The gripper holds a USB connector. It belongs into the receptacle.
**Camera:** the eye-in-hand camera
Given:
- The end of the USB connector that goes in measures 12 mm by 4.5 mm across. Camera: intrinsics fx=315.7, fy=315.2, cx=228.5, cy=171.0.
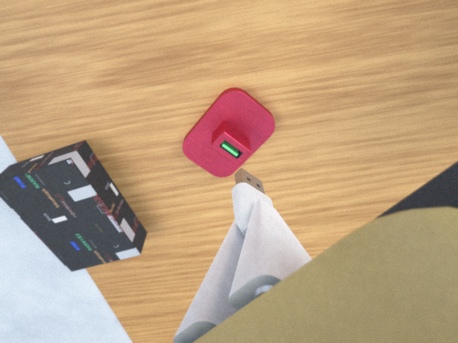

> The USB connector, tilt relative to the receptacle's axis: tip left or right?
left
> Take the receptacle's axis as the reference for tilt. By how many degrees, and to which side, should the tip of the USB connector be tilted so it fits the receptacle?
4° to the right
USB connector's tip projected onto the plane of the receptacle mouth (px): (245, 143)
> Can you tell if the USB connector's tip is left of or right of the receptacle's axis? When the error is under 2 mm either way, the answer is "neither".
right
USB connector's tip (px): (248, 177)
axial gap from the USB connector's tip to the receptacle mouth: 30 mm
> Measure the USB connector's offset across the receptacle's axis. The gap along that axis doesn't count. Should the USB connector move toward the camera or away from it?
away
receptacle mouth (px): (231, 149)
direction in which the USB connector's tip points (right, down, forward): [-0.06, -0.58, 0.81]
